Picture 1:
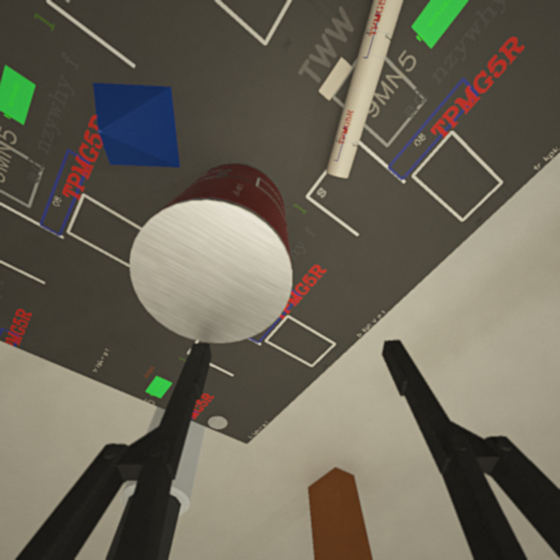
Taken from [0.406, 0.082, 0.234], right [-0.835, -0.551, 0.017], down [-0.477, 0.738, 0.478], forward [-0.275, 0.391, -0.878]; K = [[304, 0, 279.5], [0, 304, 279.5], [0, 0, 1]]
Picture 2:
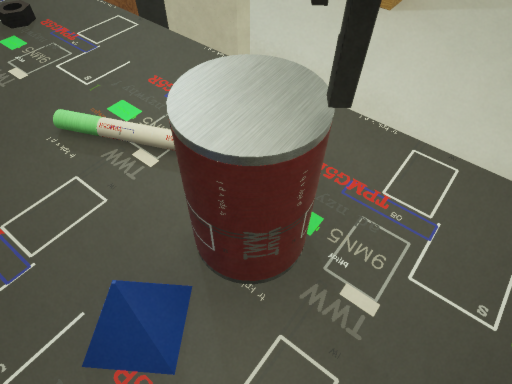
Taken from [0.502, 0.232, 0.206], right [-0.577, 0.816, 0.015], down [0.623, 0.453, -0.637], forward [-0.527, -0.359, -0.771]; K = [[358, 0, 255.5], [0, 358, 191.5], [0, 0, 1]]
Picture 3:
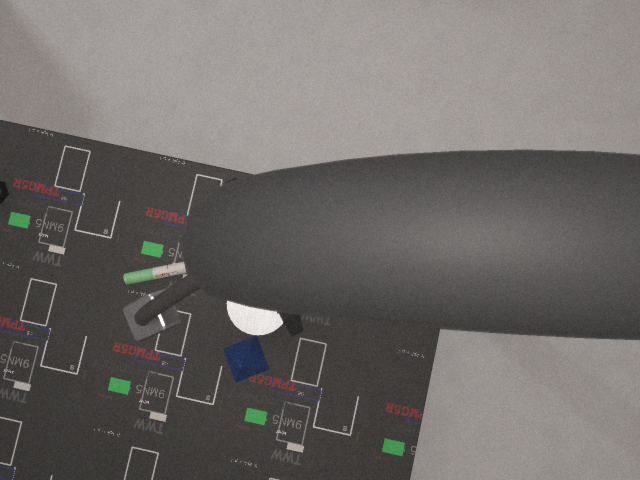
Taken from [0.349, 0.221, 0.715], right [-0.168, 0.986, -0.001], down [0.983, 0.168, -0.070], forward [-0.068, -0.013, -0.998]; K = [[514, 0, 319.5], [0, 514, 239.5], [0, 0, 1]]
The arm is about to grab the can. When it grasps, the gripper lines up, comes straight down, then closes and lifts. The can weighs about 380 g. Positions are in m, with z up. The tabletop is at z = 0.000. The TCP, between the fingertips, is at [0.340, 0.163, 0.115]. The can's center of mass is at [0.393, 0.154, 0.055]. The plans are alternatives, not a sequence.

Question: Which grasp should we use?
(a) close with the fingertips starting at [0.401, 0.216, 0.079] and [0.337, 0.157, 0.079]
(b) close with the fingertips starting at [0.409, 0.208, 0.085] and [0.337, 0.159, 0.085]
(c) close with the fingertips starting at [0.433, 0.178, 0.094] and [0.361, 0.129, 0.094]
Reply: (c)
